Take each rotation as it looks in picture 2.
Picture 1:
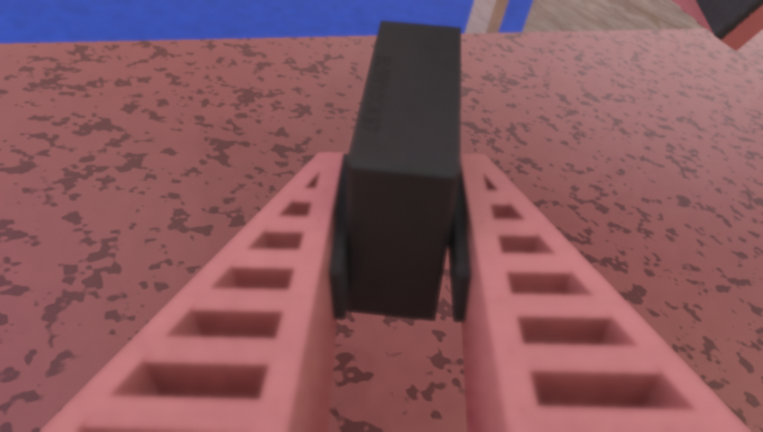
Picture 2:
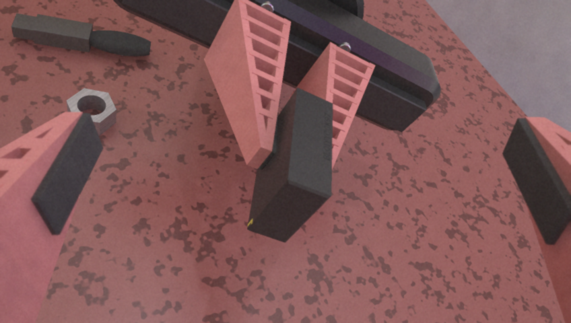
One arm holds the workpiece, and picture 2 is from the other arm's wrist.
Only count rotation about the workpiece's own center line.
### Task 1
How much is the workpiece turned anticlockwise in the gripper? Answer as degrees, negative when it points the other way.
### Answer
3.2

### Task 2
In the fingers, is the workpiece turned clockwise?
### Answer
no
